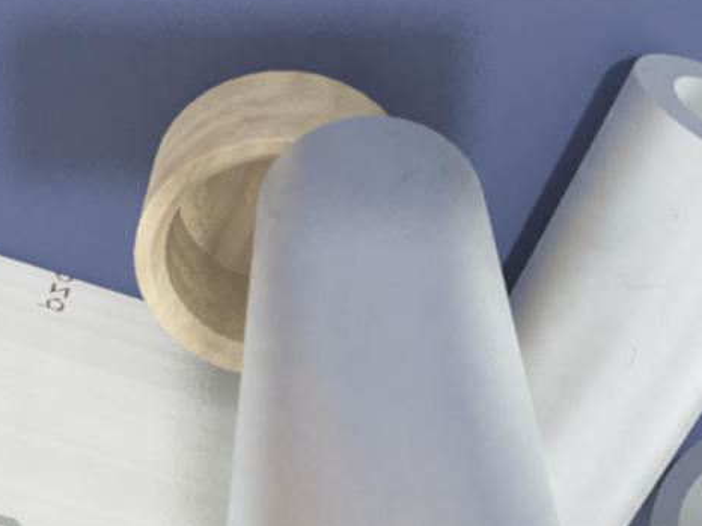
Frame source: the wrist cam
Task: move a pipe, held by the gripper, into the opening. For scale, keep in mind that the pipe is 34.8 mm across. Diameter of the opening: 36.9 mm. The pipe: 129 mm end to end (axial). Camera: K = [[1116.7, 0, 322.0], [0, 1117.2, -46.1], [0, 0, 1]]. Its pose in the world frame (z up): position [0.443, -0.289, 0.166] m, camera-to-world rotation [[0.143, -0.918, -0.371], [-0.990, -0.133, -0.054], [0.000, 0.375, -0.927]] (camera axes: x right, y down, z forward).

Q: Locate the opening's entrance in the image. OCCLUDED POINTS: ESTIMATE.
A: [280, 265]

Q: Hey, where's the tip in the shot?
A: [370, 214]

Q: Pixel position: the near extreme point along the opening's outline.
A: [278, 165]

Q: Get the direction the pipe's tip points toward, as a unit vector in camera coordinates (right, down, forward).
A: [0.00, -0.37, 0.93]

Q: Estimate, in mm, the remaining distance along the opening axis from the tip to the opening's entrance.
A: 1.0 mm

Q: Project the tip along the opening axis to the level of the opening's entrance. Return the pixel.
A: [370, 210]

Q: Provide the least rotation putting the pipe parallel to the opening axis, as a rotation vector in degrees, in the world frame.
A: [0, 0, 0]

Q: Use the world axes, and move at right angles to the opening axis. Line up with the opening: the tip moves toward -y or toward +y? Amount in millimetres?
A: 12.4 mm +y

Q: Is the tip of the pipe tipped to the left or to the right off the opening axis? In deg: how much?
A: 0°

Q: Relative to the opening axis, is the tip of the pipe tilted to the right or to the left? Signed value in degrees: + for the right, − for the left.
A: 0

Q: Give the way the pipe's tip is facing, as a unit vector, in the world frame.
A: [0.00, 0.00, -1.00]

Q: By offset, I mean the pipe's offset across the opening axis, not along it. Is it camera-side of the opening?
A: Yes.

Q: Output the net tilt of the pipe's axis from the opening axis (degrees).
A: 0
